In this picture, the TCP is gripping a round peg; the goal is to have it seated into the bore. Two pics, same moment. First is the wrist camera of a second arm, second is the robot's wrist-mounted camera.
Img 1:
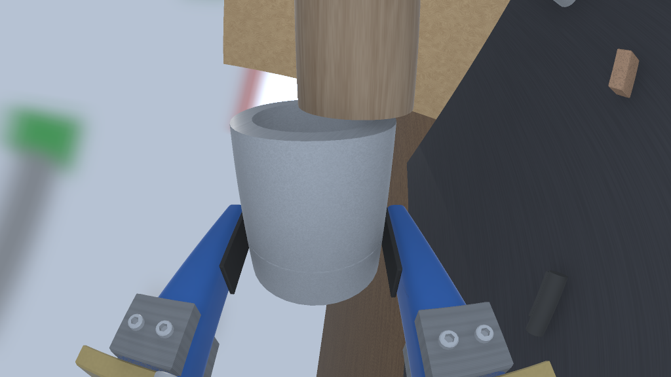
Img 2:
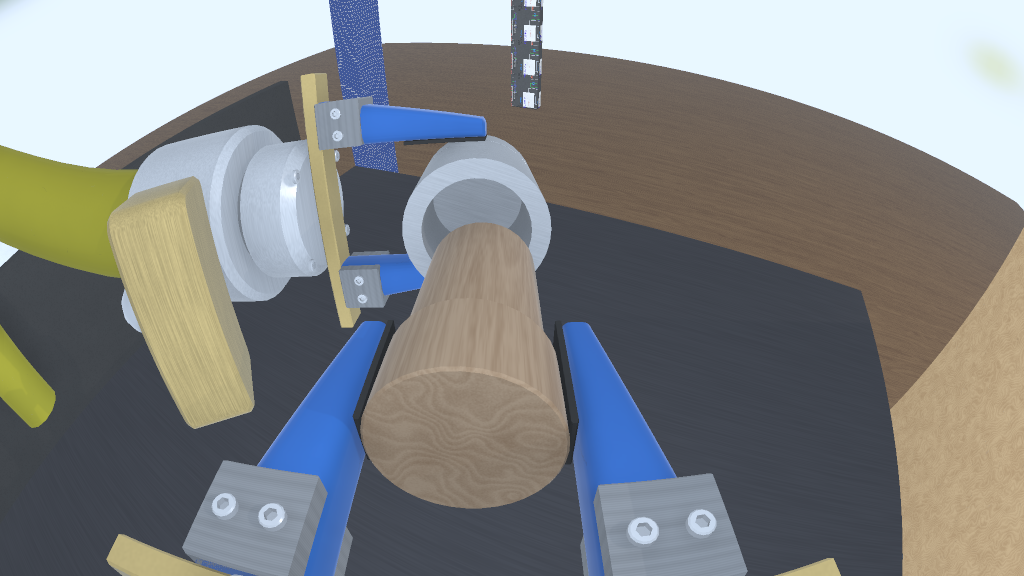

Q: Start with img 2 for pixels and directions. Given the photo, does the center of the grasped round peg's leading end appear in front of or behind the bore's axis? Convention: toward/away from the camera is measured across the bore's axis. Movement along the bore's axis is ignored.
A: behind

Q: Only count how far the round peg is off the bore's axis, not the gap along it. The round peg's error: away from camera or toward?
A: Away from the camera.

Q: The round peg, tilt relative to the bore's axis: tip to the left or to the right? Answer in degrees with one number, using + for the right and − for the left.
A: 3

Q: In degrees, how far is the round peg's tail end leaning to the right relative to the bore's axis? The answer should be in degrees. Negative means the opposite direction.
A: -3

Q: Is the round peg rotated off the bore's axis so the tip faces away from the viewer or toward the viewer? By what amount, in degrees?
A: away, 1°
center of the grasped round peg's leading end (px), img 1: (355,102)
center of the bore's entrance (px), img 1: (313,114)
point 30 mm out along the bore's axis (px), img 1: (313,2)
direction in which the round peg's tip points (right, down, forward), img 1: [0.00, 0.85, 0.53]
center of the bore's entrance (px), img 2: (476,232)
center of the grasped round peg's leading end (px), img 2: (482,271)
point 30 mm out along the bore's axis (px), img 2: (475,277)
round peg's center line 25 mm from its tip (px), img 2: (478,313)
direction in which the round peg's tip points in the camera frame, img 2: [-0.01, -0.45, 0.89]
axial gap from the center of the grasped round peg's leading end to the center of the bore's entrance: 3.2 mm
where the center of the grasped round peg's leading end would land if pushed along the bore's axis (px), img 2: (482,266)
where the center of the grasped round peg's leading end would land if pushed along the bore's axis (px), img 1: (355,114)

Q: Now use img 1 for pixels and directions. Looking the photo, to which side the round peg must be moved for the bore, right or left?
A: Left

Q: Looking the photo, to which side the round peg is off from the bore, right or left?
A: Right

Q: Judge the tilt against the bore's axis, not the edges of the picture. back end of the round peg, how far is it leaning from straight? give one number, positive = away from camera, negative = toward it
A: -3°

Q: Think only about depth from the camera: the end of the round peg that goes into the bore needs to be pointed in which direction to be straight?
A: Toward the camera
